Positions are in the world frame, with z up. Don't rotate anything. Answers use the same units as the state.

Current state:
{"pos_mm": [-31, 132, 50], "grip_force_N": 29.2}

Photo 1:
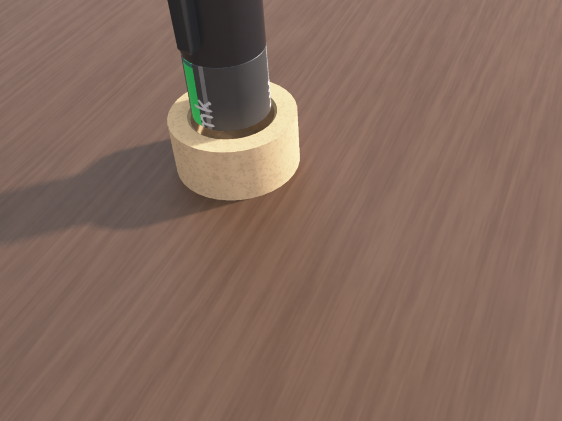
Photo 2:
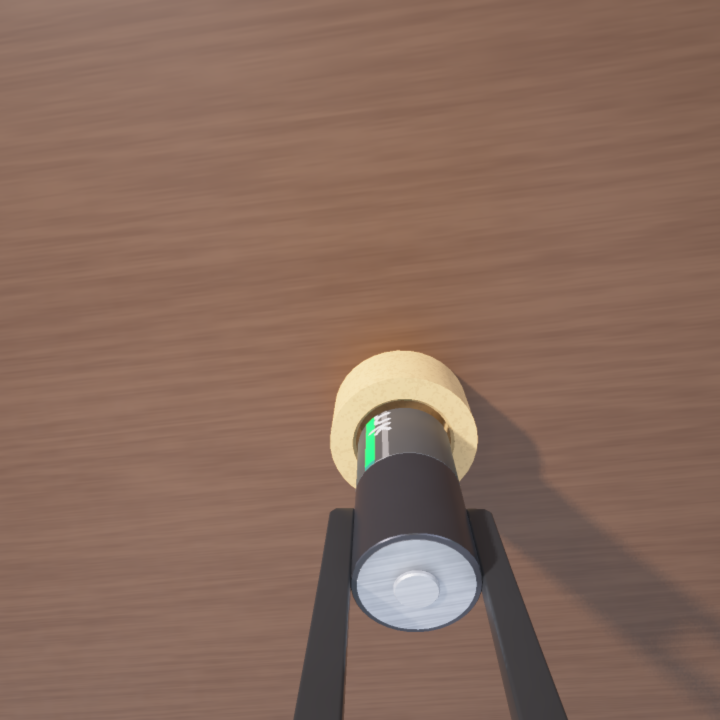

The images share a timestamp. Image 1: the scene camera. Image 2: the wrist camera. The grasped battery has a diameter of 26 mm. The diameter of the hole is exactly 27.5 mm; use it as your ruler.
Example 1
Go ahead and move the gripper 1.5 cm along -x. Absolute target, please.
[-46, 132, 50]

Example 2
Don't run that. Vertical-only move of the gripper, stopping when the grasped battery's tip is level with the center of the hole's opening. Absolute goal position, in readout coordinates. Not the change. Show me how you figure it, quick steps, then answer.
Now at [-31, 132, 50]
Move by [0, 0, -1]
x: -31 + 0 = -31
y: 132 + 0 = 132
z: 50 - 1 = 49
So: [-31, 132, 49]

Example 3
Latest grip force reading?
29.2 N
